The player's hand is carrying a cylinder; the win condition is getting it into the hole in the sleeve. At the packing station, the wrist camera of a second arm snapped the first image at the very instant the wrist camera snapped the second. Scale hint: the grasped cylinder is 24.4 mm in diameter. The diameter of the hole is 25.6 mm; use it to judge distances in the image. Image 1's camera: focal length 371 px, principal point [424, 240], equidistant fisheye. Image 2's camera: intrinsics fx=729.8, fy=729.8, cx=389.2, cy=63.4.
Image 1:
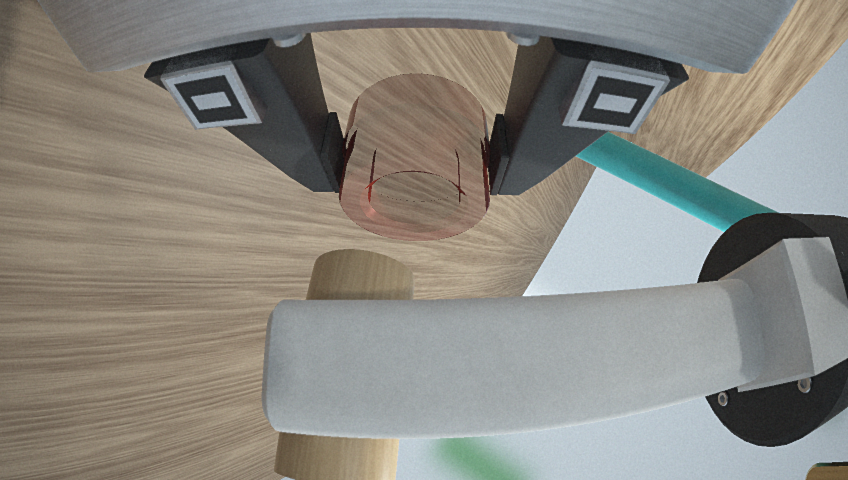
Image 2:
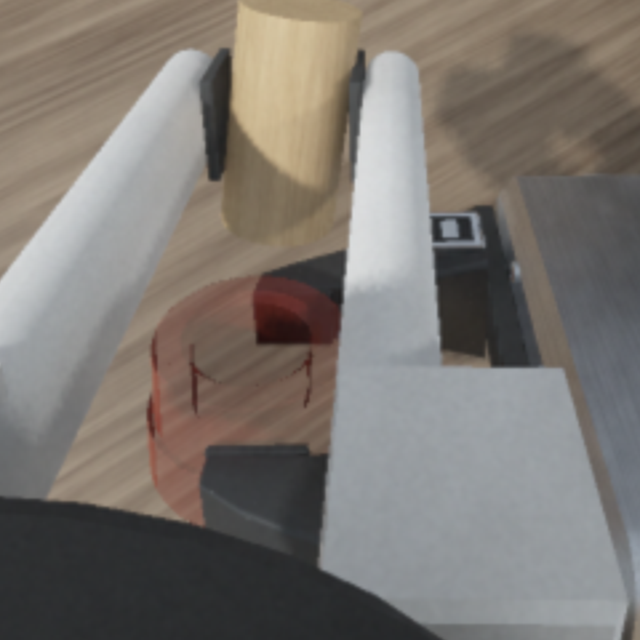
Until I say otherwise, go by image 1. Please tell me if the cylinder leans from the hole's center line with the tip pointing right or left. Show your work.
Tip at [364, 276]
30 mm back along its center line: [344, 401]
If it were straight, that would be at [354, 403]
The difference has a component of 9.2 px left
At about 4.71 px/mm, that's 9.2 / 4.71 = 2.0 mm
Its tail end leans asin(2.0 / 30) = 4° that way, so its tip points right
Final answer: right
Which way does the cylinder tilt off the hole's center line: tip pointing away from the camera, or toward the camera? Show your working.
If it were straight, the cylinder would be seen about 68° from end-on
It's seen about 64° from end-on
Its tail end leans 68 - 64 = 4° toward the camera, so its tip points away from the camera
Final answer: away
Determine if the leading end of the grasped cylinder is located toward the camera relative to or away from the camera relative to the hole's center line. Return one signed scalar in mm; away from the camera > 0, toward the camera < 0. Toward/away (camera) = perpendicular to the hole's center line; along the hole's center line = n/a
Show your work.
Image 1: tip at [364, 276], hole at [413, 206]
Image 2: tip at [277, 216], hole at [252, 334]
Let g be the gap along the axis, d the offset away from image 1's camera, and s the offset to the right in image 1
s ≈ -11.4 mm
In image 1 it looks 17.0 mm out along the axis: 0.83 g + 0.55 d + 0.04 s = 17.0
In image 2 it looks 5.5 mm across the axis (right is positive): -0.95 d - 0.3 s = 5.5
Solving: g = 22.5 mm, d = -2.2 mm
Final answer: -2.2
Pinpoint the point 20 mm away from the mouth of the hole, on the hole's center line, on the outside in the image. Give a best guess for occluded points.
[411, 273]
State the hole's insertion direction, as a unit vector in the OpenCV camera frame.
[0.02, -0.88, 0.48]
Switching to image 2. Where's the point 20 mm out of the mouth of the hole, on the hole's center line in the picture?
[252, 254]
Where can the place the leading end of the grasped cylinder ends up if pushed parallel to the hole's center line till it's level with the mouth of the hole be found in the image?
[276, 301]
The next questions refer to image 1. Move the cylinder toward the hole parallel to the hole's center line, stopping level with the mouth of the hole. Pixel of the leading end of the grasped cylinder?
[372, 198]
